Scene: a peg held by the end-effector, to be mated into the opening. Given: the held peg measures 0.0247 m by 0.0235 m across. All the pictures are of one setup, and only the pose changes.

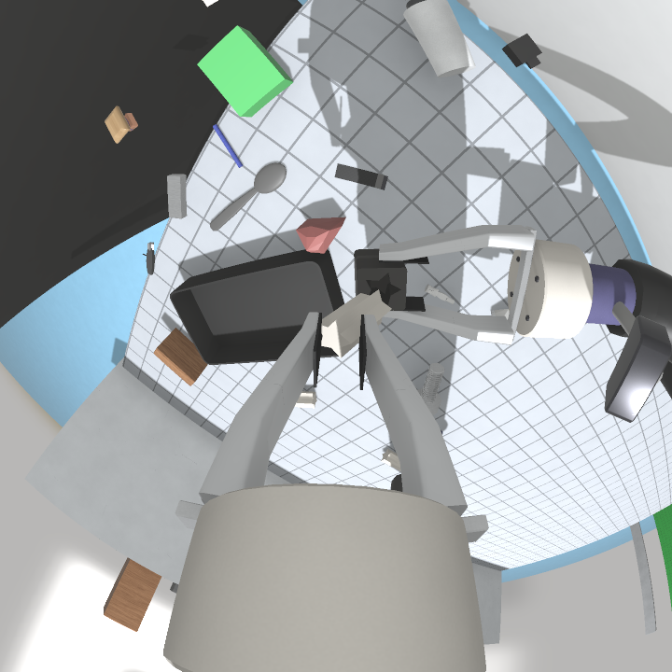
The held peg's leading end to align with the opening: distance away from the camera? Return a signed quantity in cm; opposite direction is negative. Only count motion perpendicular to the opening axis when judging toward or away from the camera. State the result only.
0.27

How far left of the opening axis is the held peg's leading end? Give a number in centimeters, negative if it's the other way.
0.69

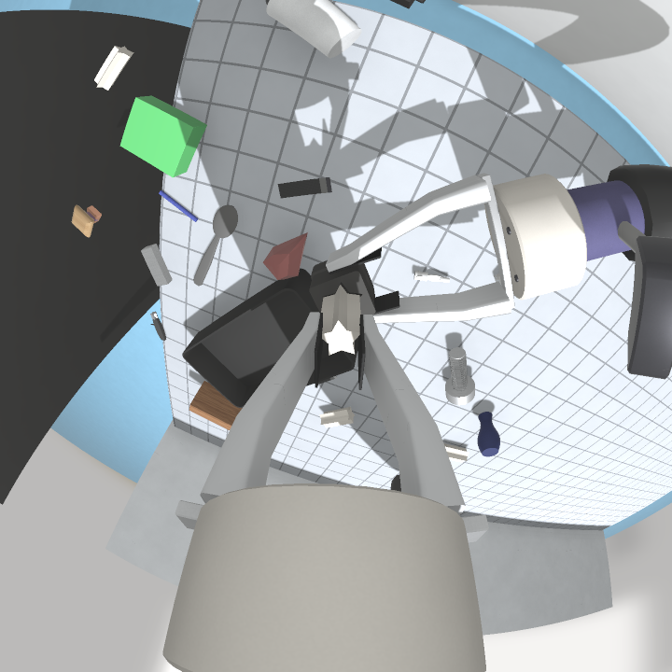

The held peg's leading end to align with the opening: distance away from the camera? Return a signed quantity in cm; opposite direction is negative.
0.05

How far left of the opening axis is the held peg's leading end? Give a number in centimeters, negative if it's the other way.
0.07

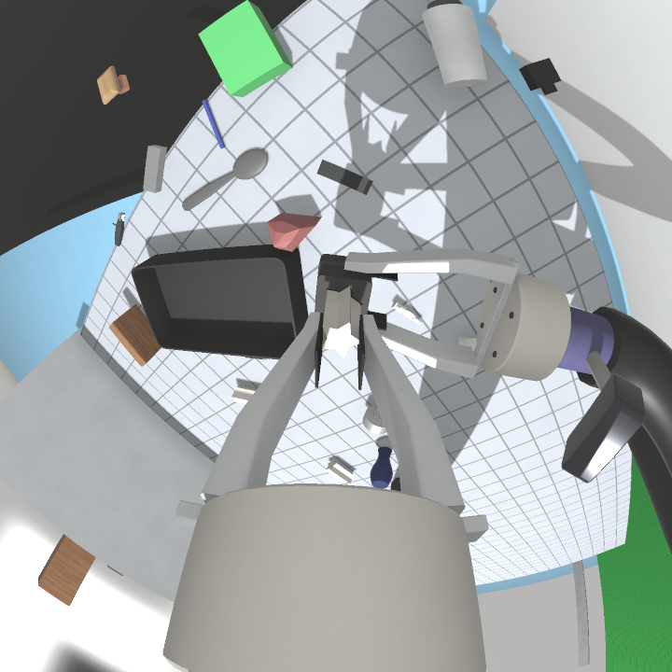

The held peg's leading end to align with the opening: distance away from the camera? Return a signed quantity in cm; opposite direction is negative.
0.06

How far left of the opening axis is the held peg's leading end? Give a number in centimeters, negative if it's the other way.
0.05

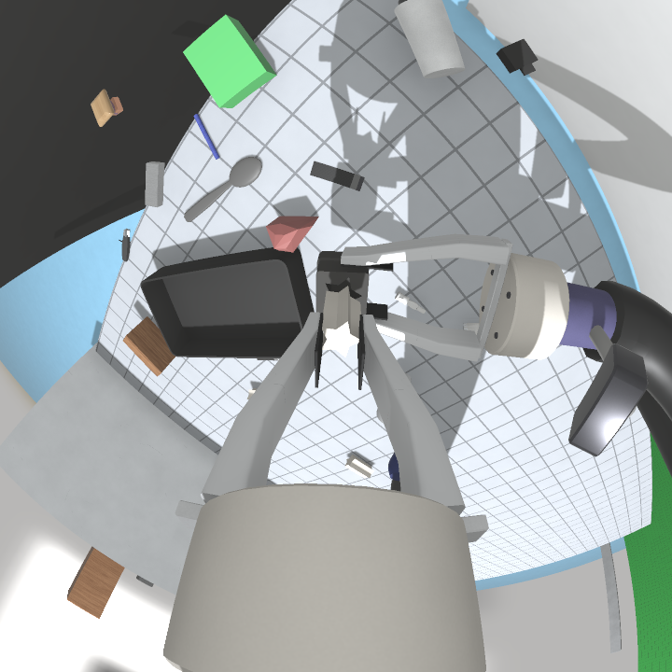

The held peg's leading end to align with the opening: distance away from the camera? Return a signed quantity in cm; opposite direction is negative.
0.00

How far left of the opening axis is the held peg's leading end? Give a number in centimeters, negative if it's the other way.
0.00

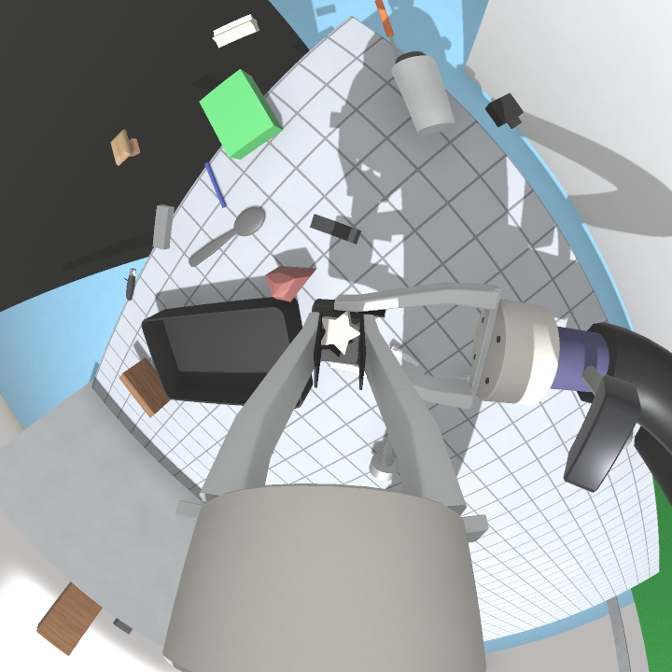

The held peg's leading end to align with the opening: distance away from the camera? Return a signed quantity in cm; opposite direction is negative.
1.19

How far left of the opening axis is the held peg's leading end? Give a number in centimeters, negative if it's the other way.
-0.52
